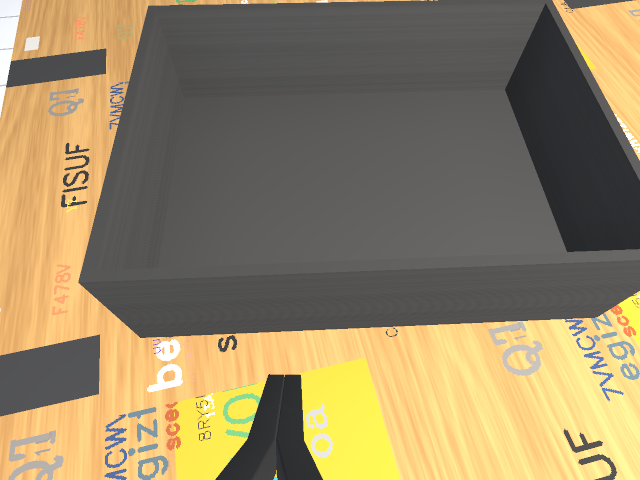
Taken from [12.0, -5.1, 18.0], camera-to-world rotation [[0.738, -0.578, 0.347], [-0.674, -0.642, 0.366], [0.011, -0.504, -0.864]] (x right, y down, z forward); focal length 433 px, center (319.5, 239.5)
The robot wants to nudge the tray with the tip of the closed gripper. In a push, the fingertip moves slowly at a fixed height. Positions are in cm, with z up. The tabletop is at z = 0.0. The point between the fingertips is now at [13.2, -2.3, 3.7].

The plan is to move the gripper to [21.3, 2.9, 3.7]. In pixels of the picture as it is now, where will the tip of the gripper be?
[351, 162]

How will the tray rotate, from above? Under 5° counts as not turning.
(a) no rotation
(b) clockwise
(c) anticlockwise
a
